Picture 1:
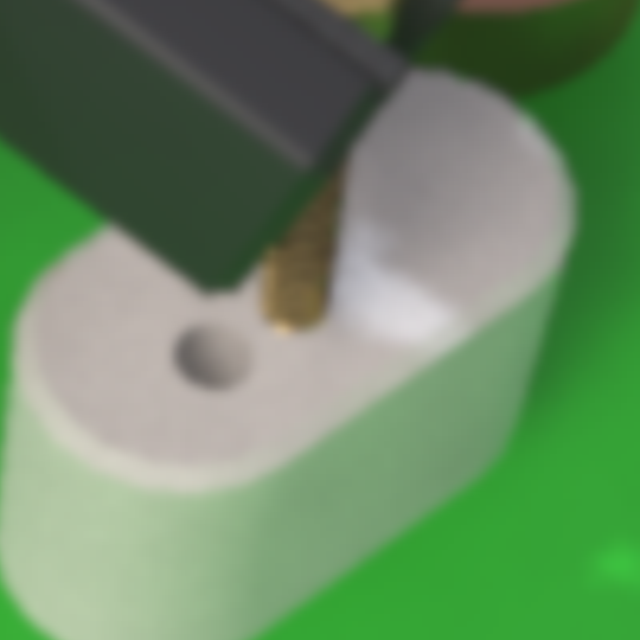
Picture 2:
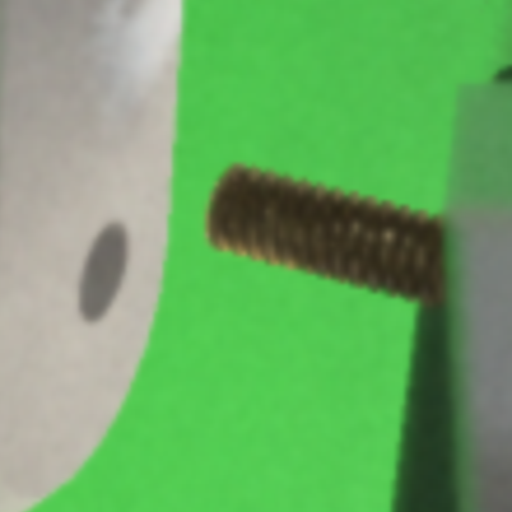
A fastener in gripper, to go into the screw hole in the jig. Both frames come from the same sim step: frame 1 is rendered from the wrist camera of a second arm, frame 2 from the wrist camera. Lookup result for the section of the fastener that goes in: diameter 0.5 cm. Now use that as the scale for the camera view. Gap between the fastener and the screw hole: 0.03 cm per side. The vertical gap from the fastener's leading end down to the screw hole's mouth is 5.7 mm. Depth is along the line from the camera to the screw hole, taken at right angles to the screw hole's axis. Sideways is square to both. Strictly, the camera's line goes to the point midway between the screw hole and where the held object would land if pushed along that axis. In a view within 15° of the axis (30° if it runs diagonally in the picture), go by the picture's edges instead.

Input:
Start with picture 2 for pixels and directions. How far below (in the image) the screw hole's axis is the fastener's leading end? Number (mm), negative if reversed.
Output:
-4.8

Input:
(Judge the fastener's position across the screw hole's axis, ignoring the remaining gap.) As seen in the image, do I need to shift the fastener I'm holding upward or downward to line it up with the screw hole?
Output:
downward

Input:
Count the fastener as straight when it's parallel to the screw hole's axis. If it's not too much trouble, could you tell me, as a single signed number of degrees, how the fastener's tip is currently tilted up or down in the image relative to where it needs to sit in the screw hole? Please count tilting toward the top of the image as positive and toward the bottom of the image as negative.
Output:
+2°

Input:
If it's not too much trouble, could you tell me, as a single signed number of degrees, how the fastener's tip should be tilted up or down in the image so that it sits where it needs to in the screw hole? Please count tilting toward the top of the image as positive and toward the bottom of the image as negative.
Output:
-2°

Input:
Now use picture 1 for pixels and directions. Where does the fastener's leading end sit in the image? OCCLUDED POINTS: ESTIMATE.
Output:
(294, 306)

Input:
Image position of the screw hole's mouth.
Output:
(213, 356)

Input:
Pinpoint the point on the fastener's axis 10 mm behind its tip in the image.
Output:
(305, 214)

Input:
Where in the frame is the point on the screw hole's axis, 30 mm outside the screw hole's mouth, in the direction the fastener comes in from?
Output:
(263, 82)

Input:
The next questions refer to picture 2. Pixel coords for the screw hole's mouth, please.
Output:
(104, 271)

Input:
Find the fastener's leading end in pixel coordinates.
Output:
(224, 204)

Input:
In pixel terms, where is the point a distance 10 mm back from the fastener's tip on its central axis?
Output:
(386, 247)

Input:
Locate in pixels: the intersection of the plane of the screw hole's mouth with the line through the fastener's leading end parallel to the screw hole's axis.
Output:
(132, 184)

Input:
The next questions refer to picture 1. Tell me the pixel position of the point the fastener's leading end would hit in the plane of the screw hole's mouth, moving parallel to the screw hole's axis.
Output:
(284, 354)

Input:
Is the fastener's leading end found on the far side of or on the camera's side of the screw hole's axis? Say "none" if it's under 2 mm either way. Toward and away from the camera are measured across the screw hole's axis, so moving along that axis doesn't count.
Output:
none

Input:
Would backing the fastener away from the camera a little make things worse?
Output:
Yes
